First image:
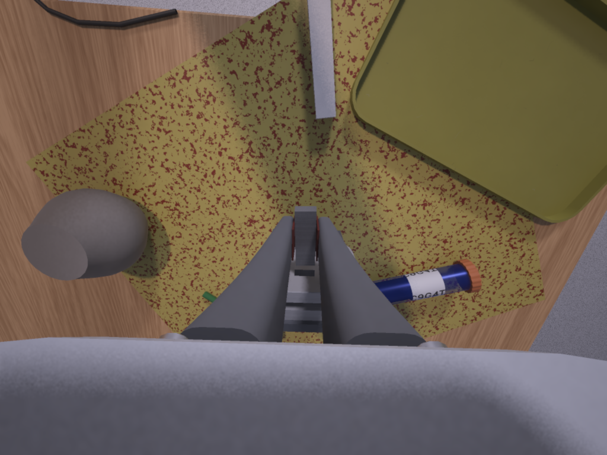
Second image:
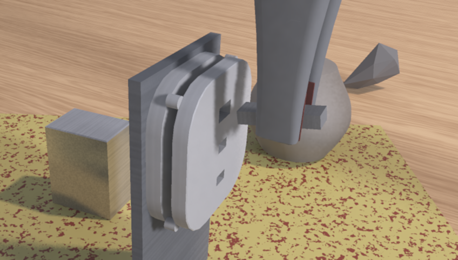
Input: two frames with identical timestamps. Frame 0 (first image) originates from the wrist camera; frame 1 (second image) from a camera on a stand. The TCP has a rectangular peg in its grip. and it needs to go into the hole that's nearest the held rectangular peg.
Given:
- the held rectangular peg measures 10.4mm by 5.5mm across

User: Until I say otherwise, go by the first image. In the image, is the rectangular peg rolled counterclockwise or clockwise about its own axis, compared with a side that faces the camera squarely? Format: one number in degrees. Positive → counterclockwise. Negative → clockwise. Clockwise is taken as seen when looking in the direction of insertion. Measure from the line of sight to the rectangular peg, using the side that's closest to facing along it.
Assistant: -1
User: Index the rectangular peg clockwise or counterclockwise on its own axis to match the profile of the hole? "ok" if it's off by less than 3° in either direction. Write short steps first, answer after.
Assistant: Across its leading end, its midline runs from (295, 262) to (314, 262)
Matched to the hole, that would run from (295, 262) to (314, 262)
So it's rolled about 0°
Answer: ok
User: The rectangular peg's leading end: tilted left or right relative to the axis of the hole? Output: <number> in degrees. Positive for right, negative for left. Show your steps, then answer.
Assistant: Leading end at (305, 262)
30 mm back along its center line: (305, 214)
If it were straight, that would be at (306, 210)
The difference has a component of 1.1 px left
At about 2.01 px/mm, that's 1.1 / 2.01 = 0.5 mm
Its back end leans asin(0.5 / 30) = 1° that way, so its leading end points right
Answer: 1
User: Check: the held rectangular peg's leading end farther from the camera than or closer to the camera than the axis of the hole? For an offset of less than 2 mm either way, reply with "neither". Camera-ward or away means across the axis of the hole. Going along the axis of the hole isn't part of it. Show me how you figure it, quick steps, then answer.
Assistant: The first image: leading end at (305, 262), hole at (304, 272)
The second image: leading end at (241, 112), hole at (224, 111)
Let g be the gap along the axis, d the offset away from the first image's camera, and s the offset to the right in the first image
s ≈ 0.2 mm
In the first image it looks 5.7 mm out along the axis: 0.85 g + 0.53 d = 5.7
In the second image it looks -1.0 mm across the axis (down is positive): 0.89 d + 0.45 s = -1.0
Solving: g = 7.5 mm, d = -1.2 mm
Answer: neither
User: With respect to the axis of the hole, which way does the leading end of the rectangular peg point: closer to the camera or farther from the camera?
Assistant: Farther
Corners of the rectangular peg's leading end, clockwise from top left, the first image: (296, 259), (314, 259), (314, 265), (295, 265)
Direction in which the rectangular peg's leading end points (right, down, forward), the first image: [0.00, 0.85, 0.53]
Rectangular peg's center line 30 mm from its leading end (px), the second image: (315, 117)
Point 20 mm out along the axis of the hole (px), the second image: (271, 122)
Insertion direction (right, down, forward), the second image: [-0.92, -0.23, 0.33]
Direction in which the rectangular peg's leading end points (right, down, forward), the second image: [-0.92, -0.07, 0.39]
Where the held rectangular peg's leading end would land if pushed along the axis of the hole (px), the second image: (224, 108)
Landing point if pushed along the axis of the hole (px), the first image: (305, 274)
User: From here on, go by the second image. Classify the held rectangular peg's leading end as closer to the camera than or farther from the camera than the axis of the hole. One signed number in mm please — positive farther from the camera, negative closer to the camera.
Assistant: -0.8
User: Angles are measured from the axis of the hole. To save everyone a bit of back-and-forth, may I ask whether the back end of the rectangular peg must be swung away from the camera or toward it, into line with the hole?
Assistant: Away
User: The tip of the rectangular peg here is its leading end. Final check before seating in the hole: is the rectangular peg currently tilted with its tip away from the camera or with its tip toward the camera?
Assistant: It is tilted with its tip 4° away from the camera.
